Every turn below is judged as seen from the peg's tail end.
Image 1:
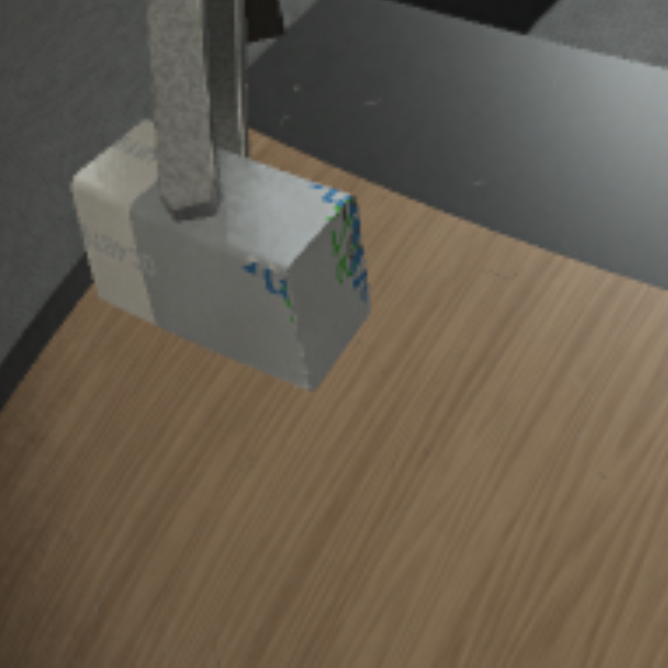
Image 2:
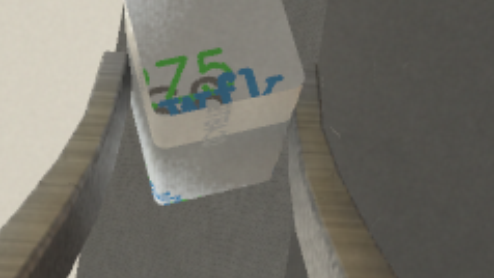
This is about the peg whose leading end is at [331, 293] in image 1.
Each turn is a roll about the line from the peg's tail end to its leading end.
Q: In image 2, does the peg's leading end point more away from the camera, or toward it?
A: away
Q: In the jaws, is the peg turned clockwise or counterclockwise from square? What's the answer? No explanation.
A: counterclockwise
